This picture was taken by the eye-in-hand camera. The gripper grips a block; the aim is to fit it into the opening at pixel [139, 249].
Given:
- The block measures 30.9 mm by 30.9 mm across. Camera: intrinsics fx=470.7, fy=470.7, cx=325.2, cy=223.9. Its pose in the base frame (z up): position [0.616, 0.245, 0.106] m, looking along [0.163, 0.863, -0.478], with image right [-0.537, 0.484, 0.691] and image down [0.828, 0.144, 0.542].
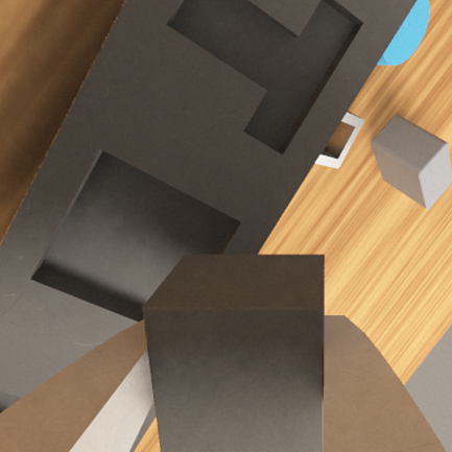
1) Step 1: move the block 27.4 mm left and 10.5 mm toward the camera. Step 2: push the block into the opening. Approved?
No. Tilt the block's tail end 13° right, pivoting on its leading end. Roll it 33° clockwise, as seen from its tail end. Then make that move, and push it straight in.
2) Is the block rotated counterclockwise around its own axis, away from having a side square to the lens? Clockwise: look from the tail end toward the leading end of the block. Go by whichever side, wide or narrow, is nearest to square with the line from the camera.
Yes
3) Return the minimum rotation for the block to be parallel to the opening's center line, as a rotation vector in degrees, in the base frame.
[-12, -4, -3]
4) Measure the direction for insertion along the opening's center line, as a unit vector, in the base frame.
[0.00, 0.63, -0.77]
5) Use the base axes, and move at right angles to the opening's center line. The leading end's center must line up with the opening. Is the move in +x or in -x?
+x
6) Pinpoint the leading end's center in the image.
(257, 316)
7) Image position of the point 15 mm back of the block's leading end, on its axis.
(247, 352)
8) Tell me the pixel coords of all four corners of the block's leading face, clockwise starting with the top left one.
(185, 253), (324, 253), (324, 373), (196, 373)
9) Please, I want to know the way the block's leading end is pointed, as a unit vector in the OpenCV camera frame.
[0.00, -0.29, 0.96]
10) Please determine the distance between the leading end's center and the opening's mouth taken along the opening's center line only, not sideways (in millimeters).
12.6 mm
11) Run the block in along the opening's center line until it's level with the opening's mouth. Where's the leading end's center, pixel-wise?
(253, 291)
